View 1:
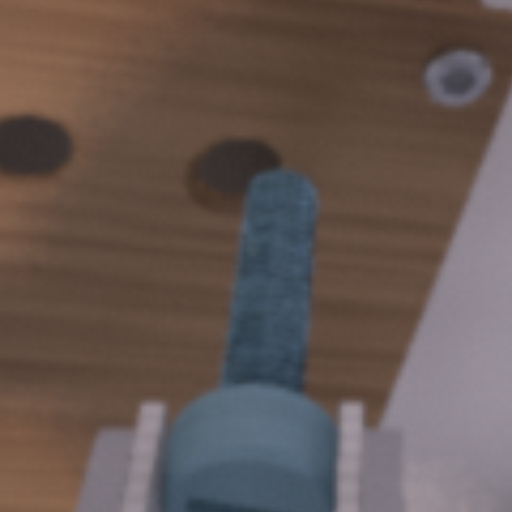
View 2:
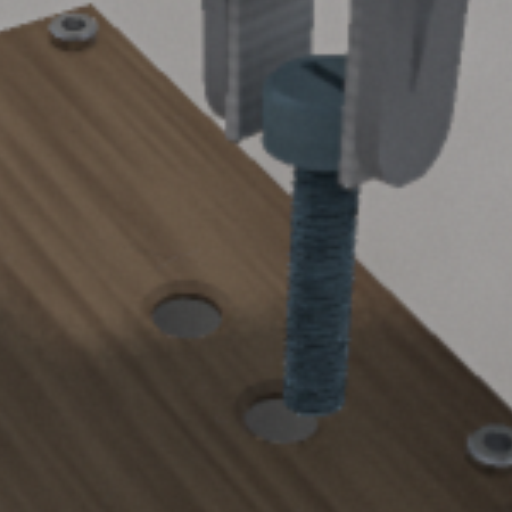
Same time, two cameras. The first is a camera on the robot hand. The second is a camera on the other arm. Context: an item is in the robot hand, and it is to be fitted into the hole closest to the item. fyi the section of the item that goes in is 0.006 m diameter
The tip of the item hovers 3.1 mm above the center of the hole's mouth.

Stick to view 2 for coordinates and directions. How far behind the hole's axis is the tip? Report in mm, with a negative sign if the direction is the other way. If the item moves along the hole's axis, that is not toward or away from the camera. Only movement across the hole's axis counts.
-1.8

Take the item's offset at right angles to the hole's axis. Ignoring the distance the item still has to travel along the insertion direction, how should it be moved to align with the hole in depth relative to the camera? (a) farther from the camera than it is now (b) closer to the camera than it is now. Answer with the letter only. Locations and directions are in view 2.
a

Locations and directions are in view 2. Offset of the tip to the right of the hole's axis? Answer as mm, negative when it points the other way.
2.9

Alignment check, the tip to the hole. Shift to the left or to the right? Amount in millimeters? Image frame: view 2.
Left, 2.9 mm

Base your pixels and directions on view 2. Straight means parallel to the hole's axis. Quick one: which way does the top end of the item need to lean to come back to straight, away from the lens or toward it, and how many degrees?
Toward the lens, 8°

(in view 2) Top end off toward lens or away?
away

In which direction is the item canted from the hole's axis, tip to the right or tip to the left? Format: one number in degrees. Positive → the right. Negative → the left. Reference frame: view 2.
3
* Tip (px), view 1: x=282, y=195
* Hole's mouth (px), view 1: x=241, y=177
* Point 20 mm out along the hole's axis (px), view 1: x=253, y=366
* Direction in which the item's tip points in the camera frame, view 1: [0.00, -0.49, 0.87]
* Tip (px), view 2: x=313, y=401
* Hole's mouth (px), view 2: x=282, y=411
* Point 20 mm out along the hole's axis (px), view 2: x=302, y=236
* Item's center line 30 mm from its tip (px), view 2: x=331, y=90
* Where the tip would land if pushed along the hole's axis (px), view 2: x=310, y=426
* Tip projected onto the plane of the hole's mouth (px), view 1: x=280, y=170
